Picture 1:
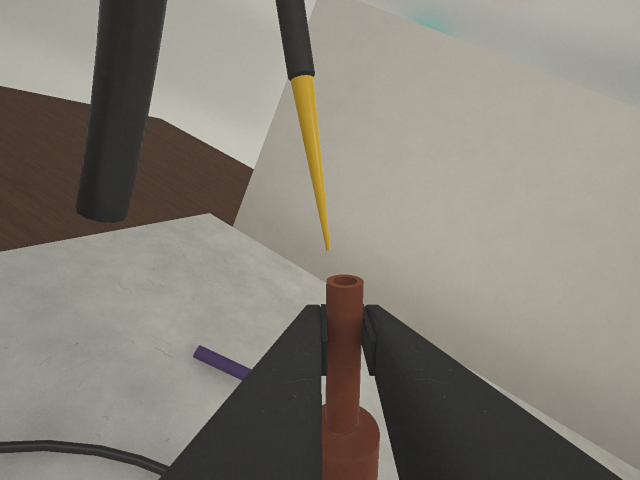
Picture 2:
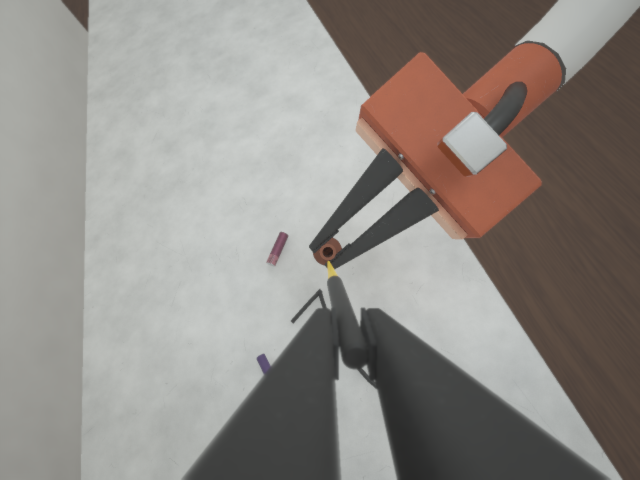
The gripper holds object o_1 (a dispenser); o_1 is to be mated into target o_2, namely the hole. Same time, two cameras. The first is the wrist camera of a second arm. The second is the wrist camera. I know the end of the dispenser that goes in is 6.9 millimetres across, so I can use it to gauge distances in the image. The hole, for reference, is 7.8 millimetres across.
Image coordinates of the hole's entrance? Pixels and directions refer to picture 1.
[344, 280]
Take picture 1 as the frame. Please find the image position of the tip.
[328, 250]
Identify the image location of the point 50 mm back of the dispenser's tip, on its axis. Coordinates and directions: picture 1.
[303, 88]
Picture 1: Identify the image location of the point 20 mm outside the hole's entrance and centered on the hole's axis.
[346, 218]
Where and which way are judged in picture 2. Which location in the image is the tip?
[328, 261]
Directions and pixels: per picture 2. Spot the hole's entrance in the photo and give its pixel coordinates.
[327, 252]
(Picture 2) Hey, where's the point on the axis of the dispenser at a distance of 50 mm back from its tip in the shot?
[334, 281]
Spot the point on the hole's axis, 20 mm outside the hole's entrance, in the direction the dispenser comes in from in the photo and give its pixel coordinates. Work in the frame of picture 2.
[328, 252]
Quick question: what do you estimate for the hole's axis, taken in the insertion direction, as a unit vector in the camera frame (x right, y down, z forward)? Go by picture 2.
[0.02, 0.02, 1.00]
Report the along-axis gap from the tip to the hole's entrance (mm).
9.0 mm
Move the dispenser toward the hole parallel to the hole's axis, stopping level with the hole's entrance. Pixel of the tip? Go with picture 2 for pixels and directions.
[328, 261]
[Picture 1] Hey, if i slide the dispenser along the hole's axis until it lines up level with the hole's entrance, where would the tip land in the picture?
[328, 276]
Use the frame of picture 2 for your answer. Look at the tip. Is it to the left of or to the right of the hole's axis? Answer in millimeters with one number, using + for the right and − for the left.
0.4
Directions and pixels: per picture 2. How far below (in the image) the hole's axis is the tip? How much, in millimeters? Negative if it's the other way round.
6.7
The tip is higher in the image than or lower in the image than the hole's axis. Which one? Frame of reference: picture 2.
lower
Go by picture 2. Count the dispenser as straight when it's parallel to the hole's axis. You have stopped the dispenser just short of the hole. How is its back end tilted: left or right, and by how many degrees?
Right, 3°
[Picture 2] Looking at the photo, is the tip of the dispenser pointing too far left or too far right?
It's pointing too far left.
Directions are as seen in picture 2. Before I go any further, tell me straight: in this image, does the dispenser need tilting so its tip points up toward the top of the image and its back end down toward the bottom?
No
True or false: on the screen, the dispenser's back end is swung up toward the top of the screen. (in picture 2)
False
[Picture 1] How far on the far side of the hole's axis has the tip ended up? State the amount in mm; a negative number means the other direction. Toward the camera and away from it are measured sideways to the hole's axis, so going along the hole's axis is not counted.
3.8
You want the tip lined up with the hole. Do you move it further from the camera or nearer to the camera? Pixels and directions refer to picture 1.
nearer
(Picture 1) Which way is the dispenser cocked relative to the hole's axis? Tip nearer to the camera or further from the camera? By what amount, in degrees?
nearer, 3 deg
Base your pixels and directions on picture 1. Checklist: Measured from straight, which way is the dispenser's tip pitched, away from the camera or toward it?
The tip is pitched 3° toward the camera.
